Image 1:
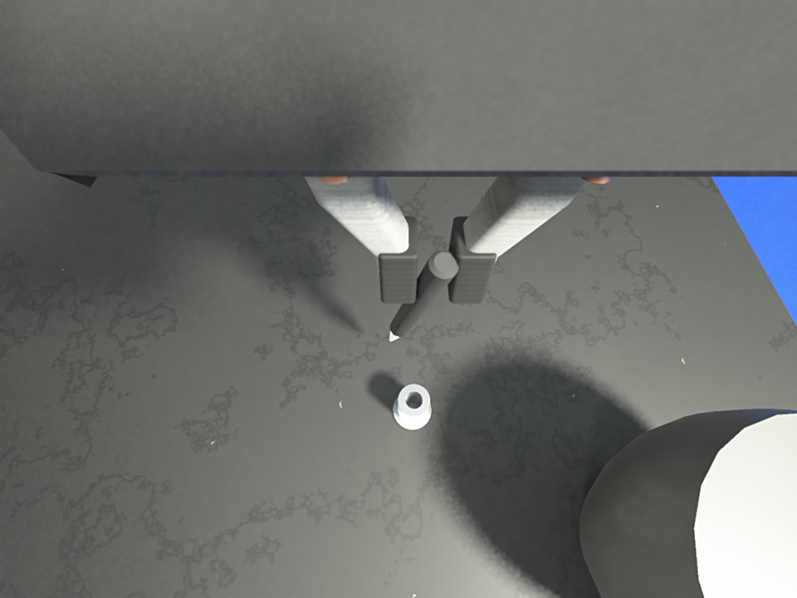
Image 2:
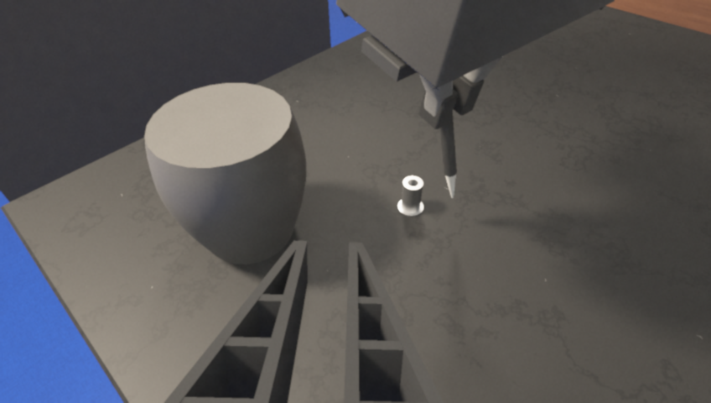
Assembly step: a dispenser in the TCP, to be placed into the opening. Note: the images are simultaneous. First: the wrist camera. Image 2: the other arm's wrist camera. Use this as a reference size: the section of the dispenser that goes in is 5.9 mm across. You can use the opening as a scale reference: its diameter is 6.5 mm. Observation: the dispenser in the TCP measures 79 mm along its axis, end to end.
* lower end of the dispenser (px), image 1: (390, 339)
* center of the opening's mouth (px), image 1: (414, 400)
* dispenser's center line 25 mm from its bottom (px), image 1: (401, 324)
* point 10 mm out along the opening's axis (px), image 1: (415, 394)
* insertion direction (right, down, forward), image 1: [0.00, 0.42, 0.91]
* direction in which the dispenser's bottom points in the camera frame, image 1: [-0.16, 0.32, 0.94]
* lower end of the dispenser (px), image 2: (452, 197)
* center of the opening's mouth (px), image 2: (413, 182)
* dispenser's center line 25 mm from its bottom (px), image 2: (449, 165)
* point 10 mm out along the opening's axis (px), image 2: (414, 170)
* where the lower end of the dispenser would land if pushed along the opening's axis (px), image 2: (452, 197)
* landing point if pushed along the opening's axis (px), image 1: (390, 340)

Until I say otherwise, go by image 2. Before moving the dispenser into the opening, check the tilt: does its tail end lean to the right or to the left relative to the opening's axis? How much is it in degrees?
left, 11 deg

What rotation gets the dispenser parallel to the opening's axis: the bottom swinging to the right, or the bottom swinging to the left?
left

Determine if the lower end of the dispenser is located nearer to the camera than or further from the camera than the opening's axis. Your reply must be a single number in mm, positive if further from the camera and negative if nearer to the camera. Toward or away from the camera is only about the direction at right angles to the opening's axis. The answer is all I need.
-8.0

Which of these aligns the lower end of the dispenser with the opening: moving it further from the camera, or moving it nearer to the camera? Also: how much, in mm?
further, 8.0 mm

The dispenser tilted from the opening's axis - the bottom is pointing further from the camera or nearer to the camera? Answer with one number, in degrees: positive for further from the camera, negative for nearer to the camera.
3

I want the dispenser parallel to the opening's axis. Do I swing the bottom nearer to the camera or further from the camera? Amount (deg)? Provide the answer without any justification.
nearer, 3 deg

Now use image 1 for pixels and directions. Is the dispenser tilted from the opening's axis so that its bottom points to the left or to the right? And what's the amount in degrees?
left, 9 deg

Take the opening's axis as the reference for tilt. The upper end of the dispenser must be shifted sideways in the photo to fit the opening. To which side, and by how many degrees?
Left, 9°
